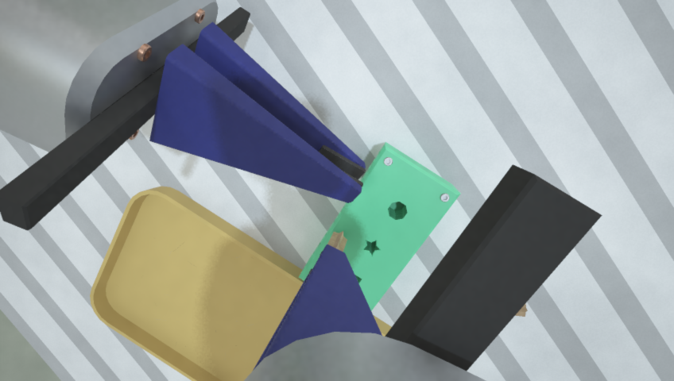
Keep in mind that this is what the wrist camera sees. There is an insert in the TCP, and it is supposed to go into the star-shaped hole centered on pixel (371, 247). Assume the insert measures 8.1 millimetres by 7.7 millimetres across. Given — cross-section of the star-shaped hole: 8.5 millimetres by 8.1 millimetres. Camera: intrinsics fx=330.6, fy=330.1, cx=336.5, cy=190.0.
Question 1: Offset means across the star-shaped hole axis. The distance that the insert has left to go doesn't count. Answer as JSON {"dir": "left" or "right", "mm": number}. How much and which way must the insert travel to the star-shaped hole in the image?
{"dir": "right", "mm": 17.1}
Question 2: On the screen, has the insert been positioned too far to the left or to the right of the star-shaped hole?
It has been positioned too far to the left.
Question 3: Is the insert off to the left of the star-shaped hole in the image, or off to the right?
It's off to the left.
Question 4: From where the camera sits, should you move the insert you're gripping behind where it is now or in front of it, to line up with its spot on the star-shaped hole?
Behind
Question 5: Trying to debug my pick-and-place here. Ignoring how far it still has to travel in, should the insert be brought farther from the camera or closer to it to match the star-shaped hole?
Farther
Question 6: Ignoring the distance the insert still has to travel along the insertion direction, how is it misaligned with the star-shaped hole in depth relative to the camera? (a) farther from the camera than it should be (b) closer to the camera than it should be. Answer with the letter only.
b
